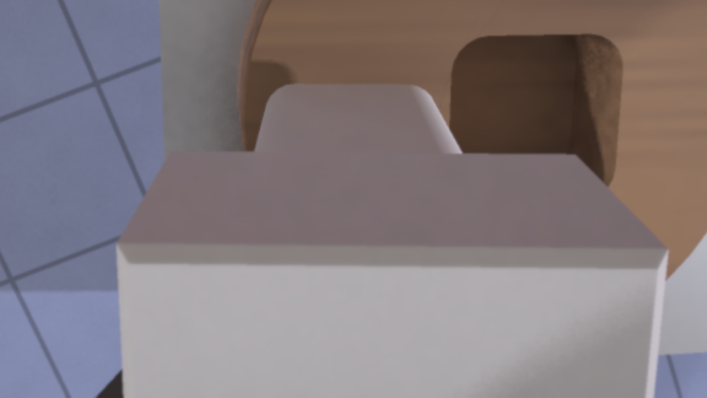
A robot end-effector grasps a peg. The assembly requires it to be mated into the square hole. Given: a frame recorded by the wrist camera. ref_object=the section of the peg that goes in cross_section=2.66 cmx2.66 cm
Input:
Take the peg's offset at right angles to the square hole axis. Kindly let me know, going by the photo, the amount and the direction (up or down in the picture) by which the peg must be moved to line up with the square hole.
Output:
Up, 4.1 mm
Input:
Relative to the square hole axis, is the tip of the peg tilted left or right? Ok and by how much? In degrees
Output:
Right, 8°
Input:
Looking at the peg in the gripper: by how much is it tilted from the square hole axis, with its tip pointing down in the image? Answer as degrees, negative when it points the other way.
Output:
-1
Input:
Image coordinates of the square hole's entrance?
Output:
(535, 122)
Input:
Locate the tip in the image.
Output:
(349, 166)
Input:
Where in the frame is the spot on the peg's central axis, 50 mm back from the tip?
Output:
(367, 331)
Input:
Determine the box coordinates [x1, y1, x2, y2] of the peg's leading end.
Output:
[265, 83, 437, 245]
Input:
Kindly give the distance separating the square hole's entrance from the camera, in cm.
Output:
14.6 cm
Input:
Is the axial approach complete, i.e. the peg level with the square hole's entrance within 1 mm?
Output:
No
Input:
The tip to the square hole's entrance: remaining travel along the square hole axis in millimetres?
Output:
8.0 mm
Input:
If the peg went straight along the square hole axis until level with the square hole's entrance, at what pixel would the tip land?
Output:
(341, 151)
